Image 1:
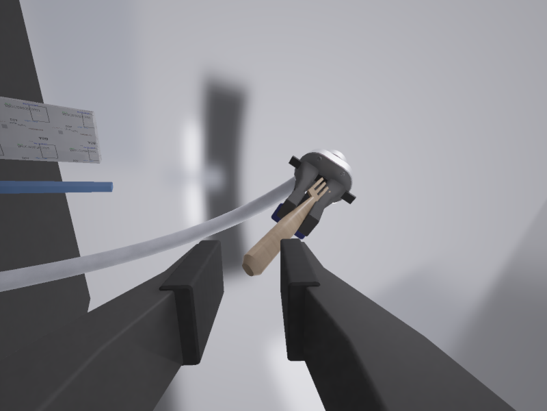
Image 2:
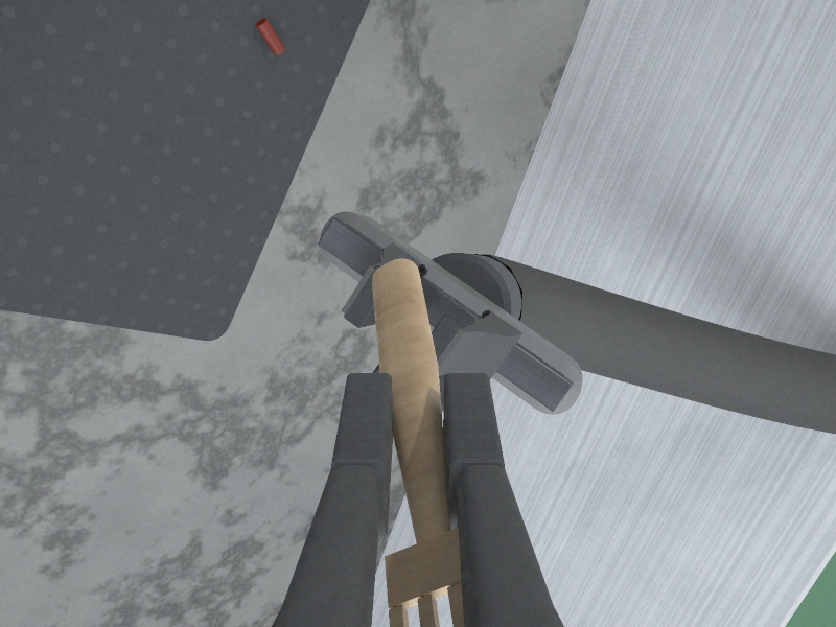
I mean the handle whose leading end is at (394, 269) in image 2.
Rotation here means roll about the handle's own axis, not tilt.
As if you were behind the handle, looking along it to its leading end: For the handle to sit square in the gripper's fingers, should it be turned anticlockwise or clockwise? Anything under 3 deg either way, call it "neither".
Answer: Clockwise

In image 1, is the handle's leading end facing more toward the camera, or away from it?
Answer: Toward

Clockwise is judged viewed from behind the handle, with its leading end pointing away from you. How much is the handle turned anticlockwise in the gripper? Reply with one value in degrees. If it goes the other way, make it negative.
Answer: 26

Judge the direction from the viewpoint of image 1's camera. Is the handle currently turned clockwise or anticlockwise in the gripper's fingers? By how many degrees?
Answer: Clockwise, 26 deg
